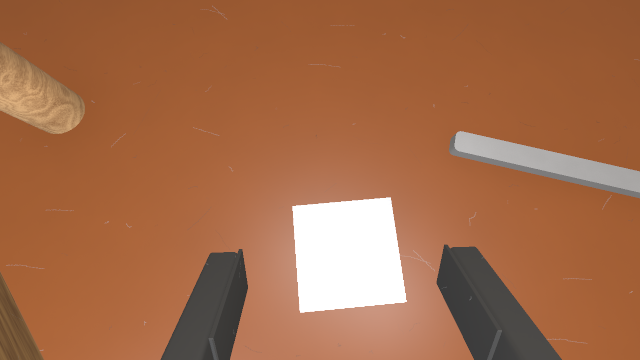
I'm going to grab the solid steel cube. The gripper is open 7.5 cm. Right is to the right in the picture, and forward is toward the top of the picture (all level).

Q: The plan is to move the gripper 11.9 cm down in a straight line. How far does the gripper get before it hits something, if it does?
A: About 6.7 cm
